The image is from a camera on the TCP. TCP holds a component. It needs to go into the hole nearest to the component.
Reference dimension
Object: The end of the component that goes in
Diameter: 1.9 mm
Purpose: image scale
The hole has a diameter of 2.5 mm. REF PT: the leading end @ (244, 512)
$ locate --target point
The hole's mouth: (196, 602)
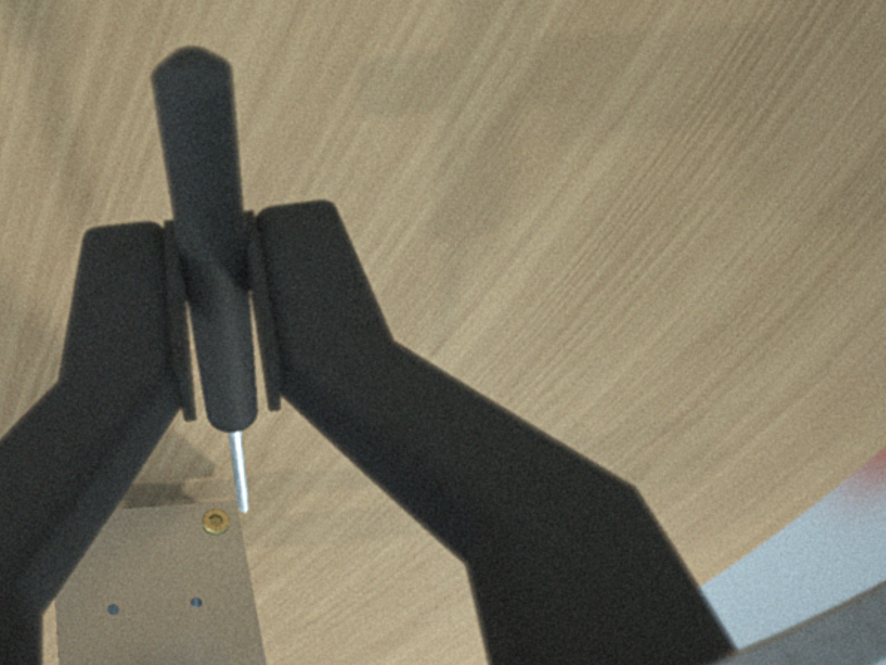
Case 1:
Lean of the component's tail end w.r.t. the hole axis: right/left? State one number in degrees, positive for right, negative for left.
-8
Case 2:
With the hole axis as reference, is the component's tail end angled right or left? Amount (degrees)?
Left, 8°
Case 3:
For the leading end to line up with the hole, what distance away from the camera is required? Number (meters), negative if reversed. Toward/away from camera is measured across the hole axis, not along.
-0.0029
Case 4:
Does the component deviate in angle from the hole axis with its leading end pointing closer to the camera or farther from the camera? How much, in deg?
Farther, 3°
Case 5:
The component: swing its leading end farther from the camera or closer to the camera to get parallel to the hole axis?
Closer
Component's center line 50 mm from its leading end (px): (223, 342)
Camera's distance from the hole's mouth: 17.8 cm
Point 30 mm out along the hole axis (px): (206, 549)
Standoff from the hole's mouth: 0.0423 m
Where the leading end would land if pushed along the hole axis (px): (222, 595)
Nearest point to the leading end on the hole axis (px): (211, 521)
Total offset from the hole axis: 0.0058 m
